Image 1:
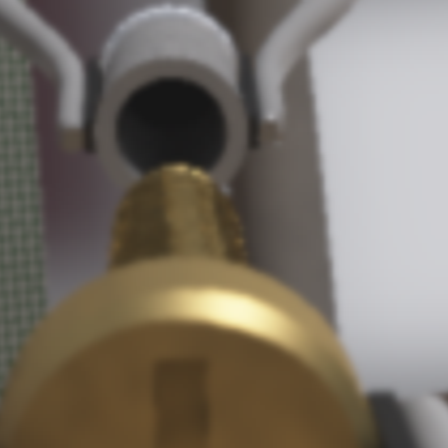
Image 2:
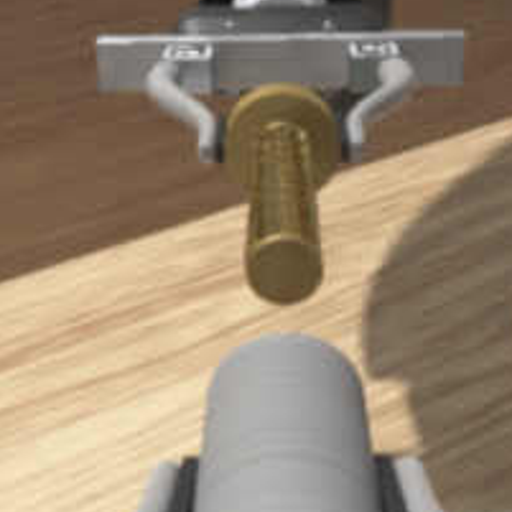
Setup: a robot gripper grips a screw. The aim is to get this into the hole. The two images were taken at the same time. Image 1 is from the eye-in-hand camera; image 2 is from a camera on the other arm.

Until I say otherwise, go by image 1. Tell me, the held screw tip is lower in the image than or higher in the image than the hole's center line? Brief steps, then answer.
Tip at (174,227), hole at (171,132)
Gap along the axis ≈ 51.7 mm
Pushed straight in, it lands at (172,150)
Its miss has a component of 18.1 px toward the bottom of the picture
Scale that way ≈ 6.38 px/mm
Offset = 18.1 / 6.38 = 2.8 mm
Final answer: Lower
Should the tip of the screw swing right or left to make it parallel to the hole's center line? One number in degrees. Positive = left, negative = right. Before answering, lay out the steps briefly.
Tip at (174,227)
50 mm back along its center line: (179,345)
If it were straight, that would be at (179,345)
The difference has a component of 0.0 px left
At about 10.37 px/mm, that's 0.0 / 10.37 = 0.0 mm
Its rear end leans asin(0.0 / 50) = 0° that way
Final answer: 0
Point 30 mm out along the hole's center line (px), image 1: (172,170)
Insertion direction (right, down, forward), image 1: [-0.02, -0.19, 0.98]
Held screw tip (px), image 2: (283,272)
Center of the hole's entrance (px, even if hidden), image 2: (285,401)
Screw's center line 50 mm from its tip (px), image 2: (282,183)
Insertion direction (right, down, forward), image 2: [0.00, 0.45, -0.89]
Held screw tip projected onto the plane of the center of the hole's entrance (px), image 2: (286,417)
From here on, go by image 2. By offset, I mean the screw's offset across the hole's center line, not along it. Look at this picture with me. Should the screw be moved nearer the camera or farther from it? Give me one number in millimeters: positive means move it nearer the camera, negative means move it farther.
+2.8 mm
